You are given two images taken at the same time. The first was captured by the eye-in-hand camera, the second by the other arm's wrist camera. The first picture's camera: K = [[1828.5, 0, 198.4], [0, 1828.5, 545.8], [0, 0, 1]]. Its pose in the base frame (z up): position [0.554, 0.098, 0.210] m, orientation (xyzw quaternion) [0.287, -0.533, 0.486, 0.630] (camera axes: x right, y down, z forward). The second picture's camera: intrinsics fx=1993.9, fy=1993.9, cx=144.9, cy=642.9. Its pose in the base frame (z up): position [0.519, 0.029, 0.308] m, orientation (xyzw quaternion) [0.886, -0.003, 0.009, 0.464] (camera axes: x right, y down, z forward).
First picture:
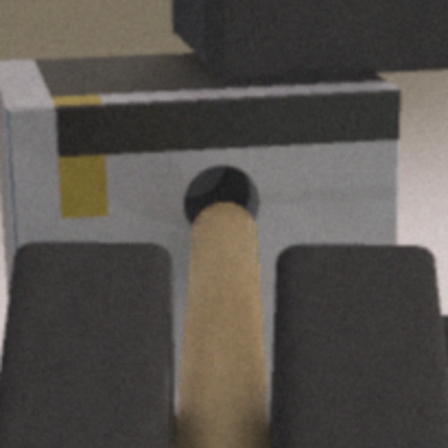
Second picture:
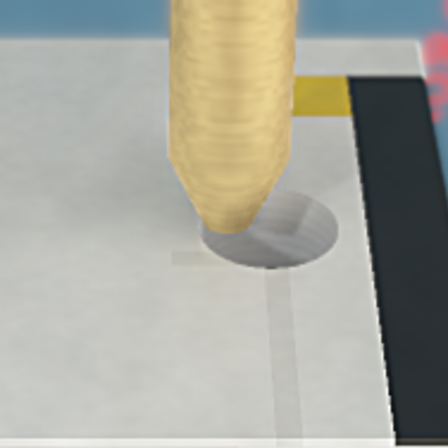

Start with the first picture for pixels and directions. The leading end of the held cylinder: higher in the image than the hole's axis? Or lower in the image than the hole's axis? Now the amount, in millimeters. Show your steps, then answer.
Tip at [224, 227], hole at [221, 203]
Gap along the axis ≈ 0.3 mm
Pushed straight in, it lands at [223, 226]
Its miss has a component of 22.7 px down in the image
Scale that way ≈ 13.8 px/mm
Offset = 22.7 / 13.8 = 1.6 mm
Answer: lower, 1.6 mm
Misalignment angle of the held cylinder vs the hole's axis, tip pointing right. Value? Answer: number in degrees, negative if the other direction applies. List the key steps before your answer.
Tip at [224, 227]
30 mm back along its center line: [223, 346]
If it were straight, that would be at [308, 344]
The difference has a component of 83.6 px left
At about 17.33 px/mm, that's 83.6 / 17.33 = 4.8 mm
Its back end leans asin(4.8 / 30) = 9° that way, so its tip points right
Answer: 9
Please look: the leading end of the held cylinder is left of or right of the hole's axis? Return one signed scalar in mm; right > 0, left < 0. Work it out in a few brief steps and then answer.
Tip at [224, 227], hole at [221, 203]
Gap along the axis ≈ 0.3 mm
Pushed straight in, it lands at [223, 226]
Its miss has a component of 2.5 px right
Scale that way ≈ 13.75 px/mm
Offset = 2.5 / 13.75 = 0.2 mm
Answer: 0.2
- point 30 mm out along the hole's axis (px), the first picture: [304, 315]
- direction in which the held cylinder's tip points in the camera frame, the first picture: [0.02, -0.39, 0.92]
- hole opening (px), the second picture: [268, 227]
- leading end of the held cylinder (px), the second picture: [227, 223]
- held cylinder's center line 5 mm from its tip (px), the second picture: [230, 100]
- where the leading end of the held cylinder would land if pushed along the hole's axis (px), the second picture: [226, 229]
